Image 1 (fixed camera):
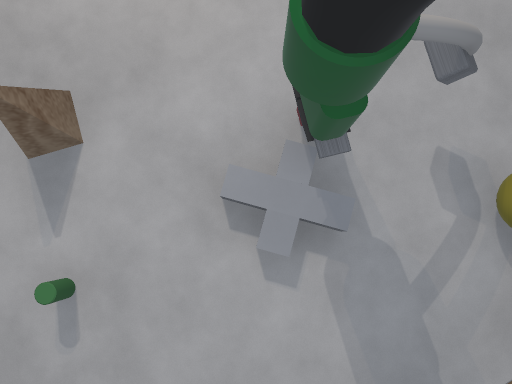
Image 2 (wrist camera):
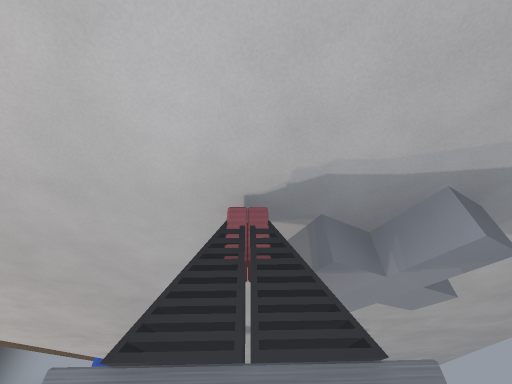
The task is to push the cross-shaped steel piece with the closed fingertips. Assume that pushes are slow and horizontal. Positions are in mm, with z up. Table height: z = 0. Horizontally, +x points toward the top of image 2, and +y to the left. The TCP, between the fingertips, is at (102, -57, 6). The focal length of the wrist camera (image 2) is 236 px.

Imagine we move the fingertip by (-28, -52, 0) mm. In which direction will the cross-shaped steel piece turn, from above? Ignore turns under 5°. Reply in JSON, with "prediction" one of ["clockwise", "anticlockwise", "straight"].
{"prediction": "straight"}
